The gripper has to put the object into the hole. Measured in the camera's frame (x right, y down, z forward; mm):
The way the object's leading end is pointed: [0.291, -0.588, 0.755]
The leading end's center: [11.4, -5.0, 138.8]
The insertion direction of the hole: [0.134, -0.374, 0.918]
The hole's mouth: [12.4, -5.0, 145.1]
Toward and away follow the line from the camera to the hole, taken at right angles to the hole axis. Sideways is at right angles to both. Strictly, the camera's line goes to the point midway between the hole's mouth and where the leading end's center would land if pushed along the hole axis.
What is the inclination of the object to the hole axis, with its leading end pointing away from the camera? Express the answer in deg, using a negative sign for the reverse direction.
-16
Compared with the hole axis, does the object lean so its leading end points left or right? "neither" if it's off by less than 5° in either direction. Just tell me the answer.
Right
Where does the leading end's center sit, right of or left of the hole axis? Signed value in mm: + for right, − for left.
-1
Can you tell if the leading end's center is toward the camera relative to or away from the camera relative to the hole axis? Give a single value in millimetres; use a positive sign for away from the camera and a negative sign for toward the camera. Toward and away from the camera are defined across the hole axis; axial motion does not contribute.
-2
